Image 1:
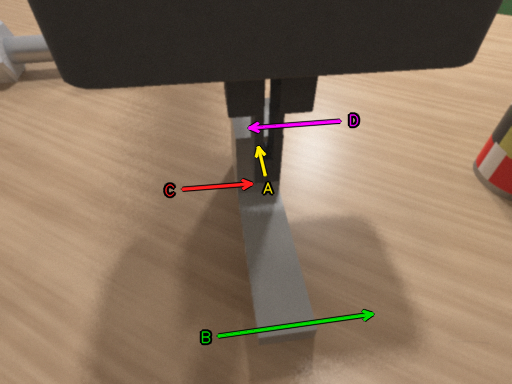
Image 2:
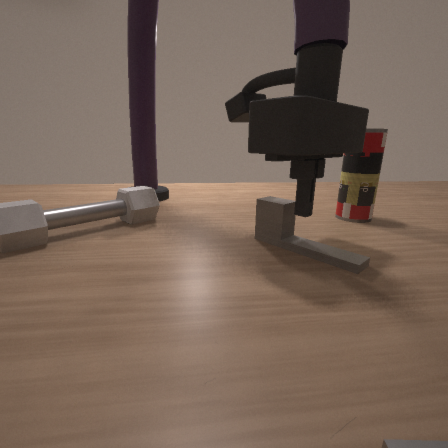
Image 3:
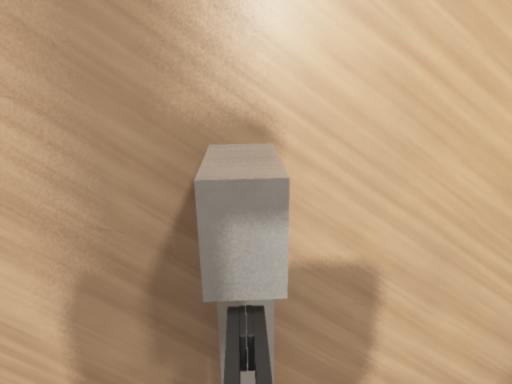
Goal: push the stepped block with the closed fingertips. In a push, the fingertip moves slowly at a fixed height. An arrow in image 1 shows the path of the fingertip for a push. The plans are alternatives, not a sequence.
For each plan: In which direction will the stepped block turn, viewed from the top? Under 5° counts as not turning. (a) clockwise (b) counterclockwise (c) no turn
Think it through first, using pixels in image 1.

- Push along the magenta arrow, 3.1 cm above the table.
Center of mass: [258, 178]
Path: [339, 121] to [250, 127]
Looking along the push, its line passes 3.5 cm right of the center of mass.
Pushing on the right turns it counterclockwise.
Answer: b

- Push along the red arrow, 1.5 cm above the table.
Center of mass: [258, 178]
Path: [183, 189] to [251, 183]
The line of the push goes through the center of mass.
That leaves almost no lever to turn it.
Answer: c

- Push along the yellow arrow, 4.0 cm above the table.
Center of mass: [258, 178]
Path: [265, 174] to [258, 147]
The line of the push goes through the center of mass.
That leaves almost no lever to turn it.
Answer: c
